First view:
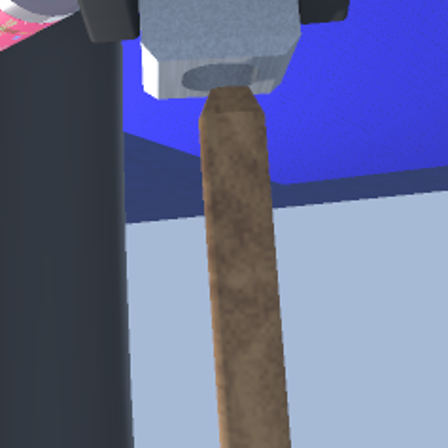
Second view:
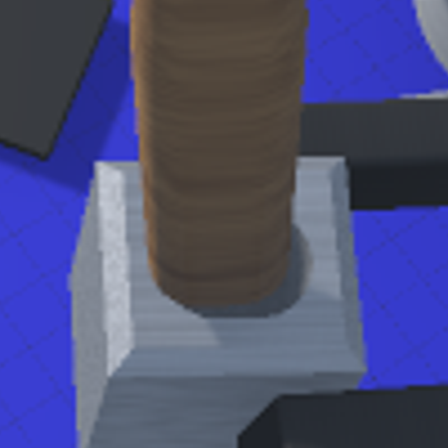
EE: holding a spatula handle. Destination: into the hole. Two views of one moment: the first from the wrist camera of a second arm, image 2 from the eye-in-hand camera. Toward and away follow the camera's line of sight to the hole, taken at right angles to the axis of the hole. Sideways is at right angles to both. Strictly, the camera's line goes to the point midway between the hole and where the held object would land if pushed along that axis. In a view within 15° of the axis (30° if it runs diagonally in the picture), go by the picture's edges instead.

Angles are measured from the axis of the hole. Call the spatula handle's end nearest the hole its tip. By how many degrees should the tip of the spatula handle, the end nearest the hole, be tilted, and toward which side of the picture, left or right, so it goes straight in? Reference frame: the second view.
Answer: 7° to the left
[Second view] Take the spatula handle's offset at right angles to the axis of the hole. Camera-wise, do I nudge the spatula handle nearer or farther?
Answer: farther
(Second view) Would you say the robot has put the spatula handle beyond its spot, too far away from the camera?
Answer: No
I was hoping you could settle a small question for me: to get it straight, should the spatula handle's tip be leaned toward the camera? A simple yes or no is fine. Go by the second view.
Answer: Yes
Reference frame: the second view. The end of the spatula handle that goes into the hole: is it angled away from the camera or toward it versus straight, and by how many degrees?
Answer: Away from the camera, 3°
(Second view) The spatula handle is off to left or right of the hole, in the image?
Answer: Left
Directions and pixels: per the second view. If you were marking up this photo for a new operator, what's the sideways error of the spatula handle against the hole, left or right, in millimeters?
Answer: Left, 1.1 mm
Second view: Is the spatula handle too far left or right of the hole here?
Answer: left
